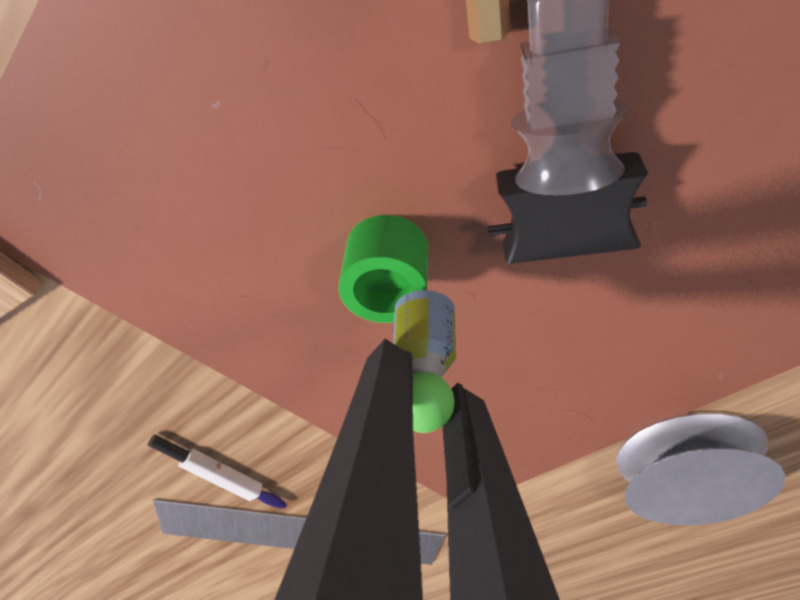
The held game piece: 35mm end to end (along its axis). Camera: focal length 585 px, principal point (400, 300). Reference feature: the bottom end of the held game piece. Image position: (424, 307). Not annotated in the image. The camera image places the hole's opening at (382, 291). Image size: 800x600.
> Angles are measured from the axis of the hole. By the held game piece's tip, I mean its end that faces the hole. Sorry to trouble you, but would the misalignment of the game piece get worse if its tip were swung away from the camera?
No
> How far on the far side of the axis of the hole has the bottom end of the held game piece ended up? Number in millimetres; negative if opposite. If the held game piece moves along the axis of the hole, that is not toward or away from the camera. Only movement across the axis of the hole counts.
0.0
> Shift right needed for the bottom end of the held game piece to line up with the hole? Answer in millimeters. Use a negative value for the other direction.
-11.6
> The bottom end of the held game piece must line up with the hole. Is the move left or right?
Left
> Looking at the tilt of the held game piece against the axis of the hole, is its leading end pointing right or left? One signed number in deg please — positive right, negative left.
-1
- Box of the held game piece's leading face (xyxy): [397, 290, 452, 323]
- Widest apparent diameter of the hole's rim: 60 px
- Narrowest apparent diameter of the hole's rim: 44 px
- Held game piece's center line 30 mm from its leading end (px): (423, 409)
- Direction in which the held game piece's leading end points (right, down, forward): [0.04, -0.79, 0.61]
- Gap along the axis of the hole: 5.0 mm
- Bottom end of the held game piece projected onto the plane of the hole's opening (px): (425, 294)
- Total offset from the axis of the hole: 11.6 mm
